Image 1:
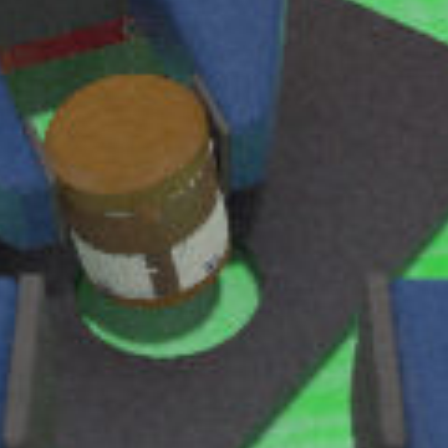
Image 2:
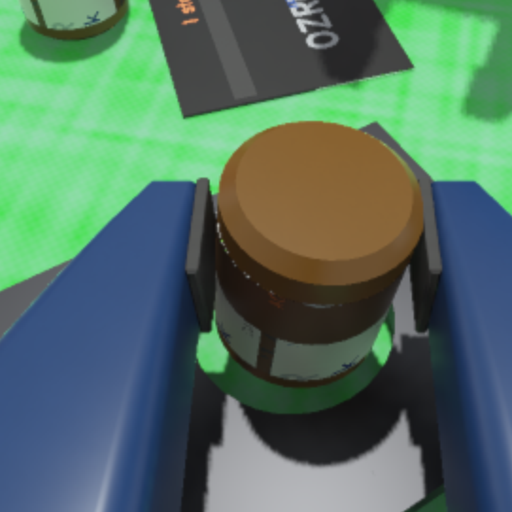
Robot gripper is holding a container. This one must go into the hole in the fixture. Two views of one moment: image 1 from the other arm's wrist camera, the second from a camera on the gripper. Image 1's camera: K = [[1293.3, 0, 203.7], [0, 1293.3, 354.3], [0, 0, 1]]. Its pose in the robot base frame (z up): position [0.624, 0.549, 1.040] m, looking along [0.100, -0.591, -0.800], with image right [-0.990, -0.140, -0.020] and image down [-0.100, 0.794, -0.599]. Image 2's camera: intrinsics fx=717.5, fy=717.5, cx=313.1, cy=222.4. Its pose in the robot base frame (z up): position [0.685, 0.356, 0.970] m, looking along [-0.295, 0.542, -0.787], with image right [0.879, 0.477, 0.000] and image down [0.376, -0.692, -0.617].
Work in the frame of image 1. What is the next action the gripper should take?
Tilt the container's upper end 7° right, pivoting on its lower end. Then slide it straight in.
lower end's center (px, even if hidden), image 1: [158, 257]
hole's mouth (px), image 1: [167, 280]
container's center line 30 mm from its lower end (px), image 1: [124, 132]
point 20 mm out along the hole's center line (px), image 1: [162, 199]
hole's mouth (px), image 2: [292, 316]
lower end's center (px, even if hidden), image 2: [296, 316]
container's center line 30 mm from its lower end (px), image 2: [322, 196]
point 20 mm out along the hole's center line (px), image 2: [289, 243]
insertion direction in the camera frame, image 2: [0.00, 0.62, 0.79]
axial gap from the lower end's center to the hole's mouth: 3.8 mm
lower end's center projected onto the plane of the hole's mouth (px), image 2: [296, 329]
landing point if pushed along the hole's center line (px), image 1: [160, 272]

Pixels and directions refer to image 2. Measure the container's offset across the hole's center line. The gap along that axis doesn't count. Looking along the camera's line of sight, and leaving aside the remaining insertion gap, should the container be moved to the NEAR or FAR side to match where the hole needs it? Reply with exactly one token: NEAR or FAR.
FAR
